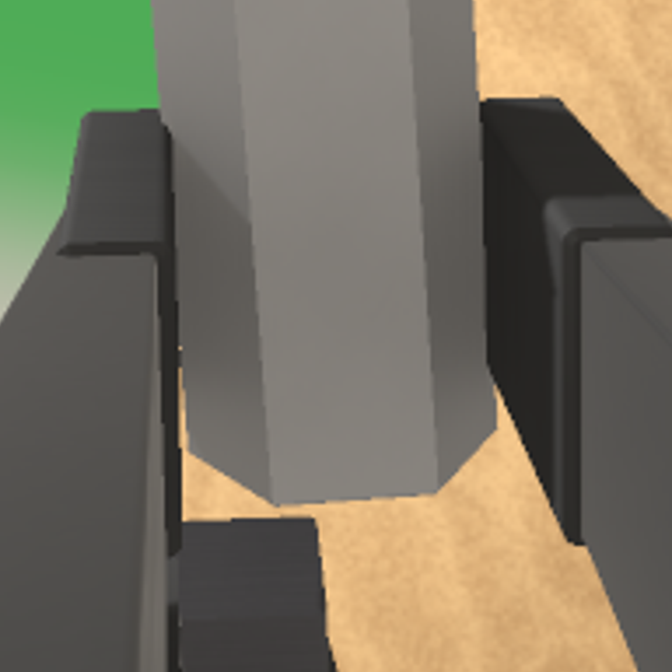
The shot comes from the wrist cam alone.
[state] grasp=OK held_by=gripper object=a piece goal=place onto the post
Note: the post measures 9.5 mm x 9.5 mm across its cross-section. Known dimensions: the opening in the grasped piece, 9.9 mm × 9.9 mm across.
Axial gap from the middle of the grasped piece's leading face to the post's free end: 5.5 mm
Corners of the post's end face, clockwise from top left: [176, 520], [316, 515], [328, 614], [178, 620]
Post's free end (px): [249, 566]
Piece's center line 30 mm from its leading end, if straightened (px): [341, 42]
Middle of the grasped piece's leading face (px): [343, 444]
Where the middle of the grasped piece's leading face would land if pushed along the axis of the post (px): [343, 510]
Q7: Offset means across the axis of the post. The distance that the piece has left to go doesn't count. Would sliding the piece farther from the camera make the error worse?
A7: Yes
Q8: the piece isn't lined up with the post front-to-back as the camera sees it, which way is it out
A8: back, away from the camera
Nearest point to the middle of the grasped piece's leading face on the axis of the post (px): [248, 498]
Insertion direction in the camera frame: [0.04, 0.92, 0.39]
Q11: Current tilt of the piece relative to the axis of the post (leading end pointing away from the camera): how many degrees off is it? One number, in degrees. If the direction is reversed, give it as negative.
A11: -14.1
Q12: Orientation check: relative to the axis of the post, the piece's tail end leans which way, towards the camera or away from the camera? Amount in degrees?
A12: Away, 14.1°
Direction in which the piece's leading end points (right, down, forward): [0.08, 0.99, 0.15]
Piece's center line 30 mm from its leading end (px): [312, 6]
